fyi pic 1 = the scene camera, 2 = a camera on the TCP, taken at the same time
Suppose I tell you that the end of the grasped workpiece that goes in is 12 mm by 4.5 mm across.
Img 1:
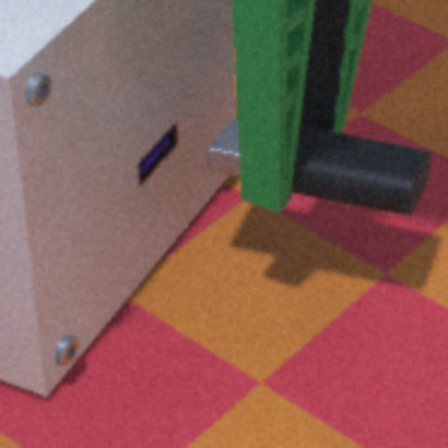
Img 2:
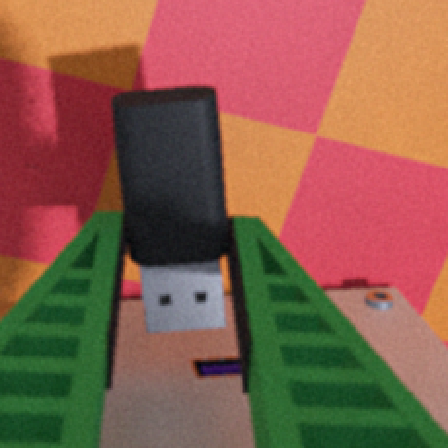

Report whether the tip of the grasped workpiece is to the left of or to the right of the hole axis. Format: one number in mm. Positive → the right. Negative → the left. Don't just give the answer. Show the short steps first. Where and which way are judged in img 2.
Tip at [186, 323], hole at [233, 366]
Gap along the axis ≈ 7.7 mm
Pushed straight in, it lands at [183, 366]
Its miss has a component of 49.6 px to the left
Scale that way ≈ 6.42 px/mm
Offset = 49.6 / 6.42 = 7.7 mm
Final answer: -7.7
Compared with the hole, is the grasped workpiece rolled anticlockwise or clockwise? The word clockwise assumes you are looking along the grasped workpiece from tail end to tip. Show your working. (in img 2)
Across its tip, its midline runs from [147, 326] to [225, 320]
Matched to the hole, that would run from [147, 330] to [224, 317]
So it's rolled about 11° clockwise
Final answer: clockwise
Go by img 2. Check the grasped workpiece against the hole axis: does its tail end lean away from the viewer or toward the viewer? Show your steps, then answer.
Tip at [186, 323]
30 mm back along its center line: [168, 139]
If it were straight, that would be at [196, 136]
The difference has a component of 2.7 px toward the viewer
At about 2.29 px/mm, that's 2.7 / 2.29 = 1.2 mm
Its tail end leans asin(1.2 / 30) = 2° that way, so its tip points away from the viewer
Final answer: toward
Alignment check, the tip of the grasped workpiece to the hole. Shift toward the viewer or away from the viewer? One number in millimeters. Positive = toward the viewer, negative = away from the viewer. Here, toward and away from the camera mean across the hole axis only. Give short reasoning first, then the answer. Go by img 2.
Img 2: tip at [186, 323], hole at [233, 366]
Img 1: tip at [219, 143], hole at [158, 153]
Let g be the gap along the axis, d the offset away from img 2's camera, and s the offset to the right in img 2
s ≈ -7.7 mm
In img 2 it looks 5.8 mm out along the axis: 0.85 g + 0.53 d + 0.02 s = 5.8
In img 1 it looks -4.8 mm across the axis (down is positive): 0.87 d + 0.49 s = -4.8
Solving: g = 7.7 mm, d = -1.2 mm
Final answer: -1.2
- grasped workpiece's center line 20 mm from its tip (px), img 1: [328, 165]
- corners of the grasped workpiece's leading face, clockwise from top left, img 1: [232, 117], [231, 139], [206, 170], [207, 147]
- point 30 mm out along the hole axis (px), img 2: [247, 188]
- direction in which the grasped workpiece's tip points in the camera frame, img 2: [0.10, 0.90, 0.42]
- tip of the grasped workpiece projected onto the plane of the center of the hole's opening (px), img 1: [181, 132]
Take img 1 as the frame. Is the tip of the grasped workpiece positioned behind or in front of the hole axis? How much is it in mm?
6.2 mm behind
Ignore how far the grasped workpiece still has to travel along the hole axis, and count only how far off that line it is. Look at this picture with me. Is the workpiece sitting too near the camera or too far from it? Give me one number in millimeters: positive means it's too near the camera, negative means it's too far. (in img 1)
-6.2 mm
